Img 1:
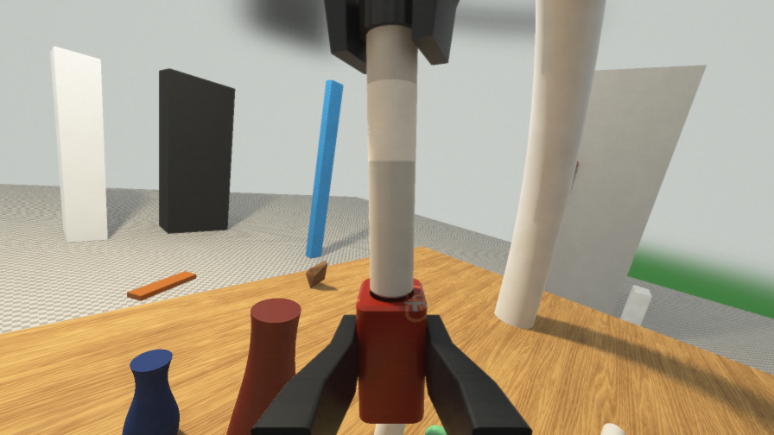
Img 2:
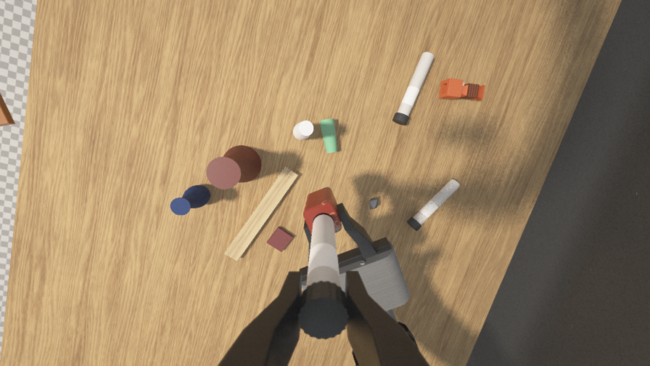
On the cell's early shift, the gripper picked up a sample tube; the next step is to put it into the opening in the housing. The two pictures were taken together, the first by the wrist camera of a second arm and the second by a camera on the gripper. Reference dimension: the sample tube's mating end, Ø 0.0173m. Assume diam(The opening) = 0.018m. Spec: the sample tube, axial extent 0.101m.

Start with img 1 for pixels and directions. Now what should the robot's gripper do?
It's lined up and straight, so slide it straight in.
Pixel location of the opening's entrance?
(391, 292)
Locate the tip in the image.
(391, 289)
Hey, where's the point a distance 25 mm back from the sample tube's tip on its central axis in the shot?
(391, 228)
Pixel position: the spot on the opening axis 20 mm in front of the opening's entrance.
(391, 244)
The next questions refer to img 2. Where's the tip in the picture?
(323, 223)
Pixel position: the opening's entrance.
(323, 222)
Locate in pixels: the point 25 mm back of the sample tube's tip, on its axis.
(323, 237)
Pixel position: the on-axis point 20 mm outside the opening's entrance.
(323, 233)
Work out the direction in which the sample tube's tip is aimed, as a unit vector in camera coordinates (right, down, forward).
[-0.02, -0.26, 0.96]
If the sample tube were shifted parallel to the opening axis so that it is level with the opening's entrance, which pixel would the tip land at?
(323, 223)
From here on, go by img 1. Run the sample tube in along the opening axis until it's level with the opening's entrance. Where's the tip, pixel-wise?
(391, 292)
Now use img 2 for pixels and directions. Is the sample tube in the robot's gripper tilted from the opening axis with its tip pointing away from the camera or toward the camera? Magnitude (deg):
0°
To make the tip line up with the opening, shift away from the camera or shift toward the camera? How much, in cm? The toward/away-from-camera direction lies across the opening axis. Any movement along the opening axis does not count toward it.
0.03 cm toward
